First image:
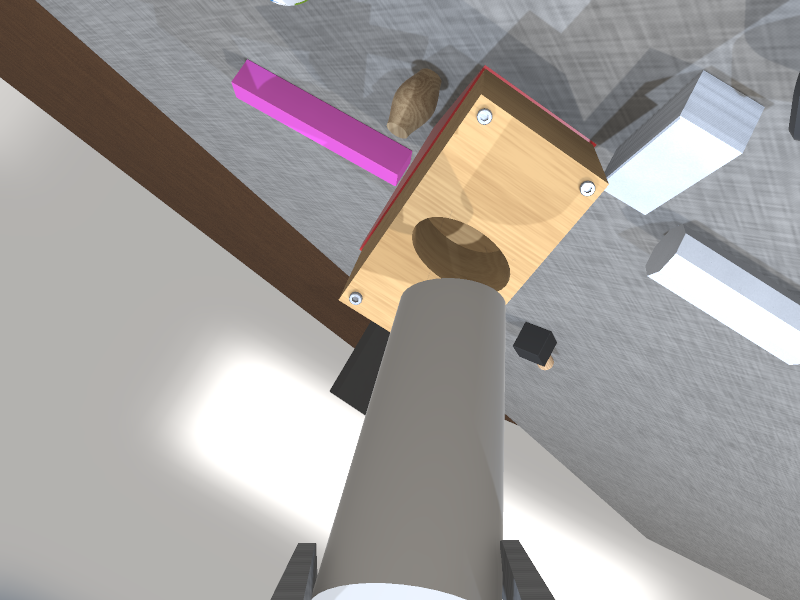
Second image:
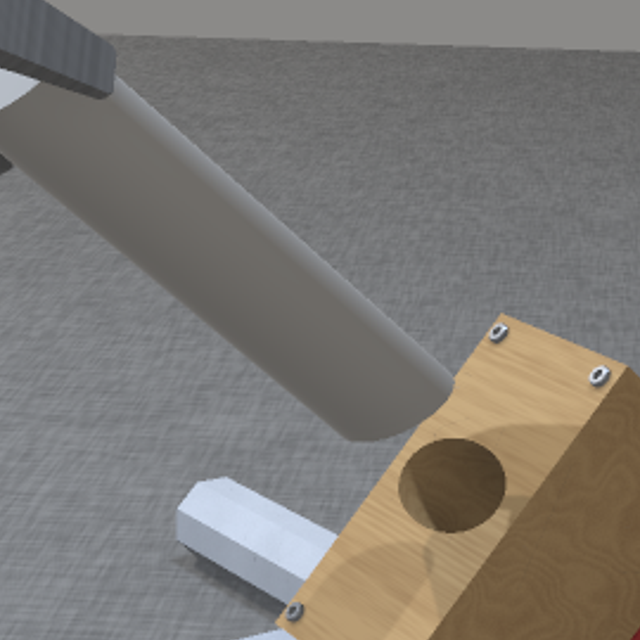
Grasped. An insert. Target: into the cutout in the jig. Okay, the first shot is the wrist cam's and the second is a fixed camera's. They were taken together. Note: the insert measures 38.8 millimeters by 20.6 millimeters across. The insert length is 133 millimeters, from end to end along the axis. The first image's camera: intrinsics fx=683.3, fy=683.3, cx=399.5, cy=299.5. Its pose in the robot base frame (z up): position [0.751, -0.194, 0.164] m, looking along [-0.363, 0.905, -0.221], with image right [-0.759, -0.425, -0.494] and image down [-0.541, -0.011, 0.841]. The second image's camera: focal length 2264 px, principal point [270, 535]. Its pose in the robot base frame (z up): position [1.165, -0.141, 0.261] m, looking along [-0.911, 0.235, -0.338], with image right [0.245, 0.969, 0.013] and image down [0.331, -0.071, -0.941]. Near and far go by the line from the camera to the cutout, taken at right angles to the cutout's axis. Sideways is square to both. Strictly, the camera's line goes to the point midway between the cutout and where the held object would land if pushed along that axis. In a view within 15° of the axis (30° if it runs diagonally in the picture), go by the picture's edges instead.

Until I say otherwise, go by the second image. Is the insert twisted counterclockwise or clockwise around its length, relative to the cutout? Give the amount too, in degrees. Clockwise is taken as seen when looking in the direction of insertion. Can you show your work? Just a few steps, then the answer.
Across its leading end, its midline runs from [386, 438] to [403, 372]
Matched to the cutout, that would run from [370, 437] to [419, 372]
So it's rolled about 34° counterclockwise
Final answer: 34° counterclockwise

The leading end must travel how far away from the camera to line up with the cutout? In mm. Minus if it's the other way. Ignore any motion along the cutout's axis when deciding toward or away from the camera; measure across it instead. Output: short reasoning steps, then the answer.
The second image: leading end at [395, 405], cutout at [450, 484]
The first image: leading end at [452, 303], cutout at [461, 256]
Let g be the gap along the axis, d the offset away from the second image's camera, and s the offset downward in the second image
s ≈ -6.4 mm
In the second image it looks 23.5 mm out along the axis: 0.81 g + 0.59 d = 23.5
In the first image it looks -0.6 mm across the axis (right is positive): 0.83 d + 0.56 s = -0.6
Solving: g = 26.4 mm, d = 3.6 mm
Final answer: -3.6

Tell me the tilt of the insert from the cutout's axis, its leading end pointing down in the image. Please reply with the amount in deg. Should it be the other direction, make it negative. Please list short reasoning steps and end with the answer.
Leading end at [395, 405]
50 mm back along its center line: [262, 291]
If it were straight, that would be at [261, 292]
The difference has a component of 1.4 px up in the image
At about 4.21 px/mm, that's 1.4 / 4.21 = 0.3 mm
Its back end leans asin(0.3 / 50) = 0° that way
Final answer: 0
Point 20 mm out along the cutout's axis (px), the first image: [458, 278]
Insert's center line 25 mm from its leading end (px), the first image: [447, 338]
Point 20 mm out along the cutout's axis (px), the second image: [401, 443]
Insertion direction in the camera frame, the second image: [0.67, 0.51, 0.55]
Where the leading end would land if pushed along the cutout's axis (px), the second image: [460, 460]
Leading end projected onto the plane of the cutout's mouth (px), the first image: [457, 272]

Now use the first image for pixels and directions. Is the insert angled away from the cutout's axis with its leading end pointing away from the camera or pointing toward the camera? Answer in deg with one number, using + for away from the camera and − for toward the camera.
0
